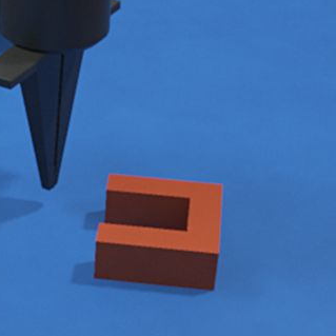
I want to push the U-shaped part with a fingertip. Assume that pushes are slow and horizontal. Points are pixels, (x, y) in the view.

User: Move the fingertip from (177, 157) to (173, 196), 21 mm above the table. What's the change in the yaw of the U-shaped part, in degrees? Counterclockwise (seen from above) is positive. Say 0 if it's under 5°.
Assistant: 0
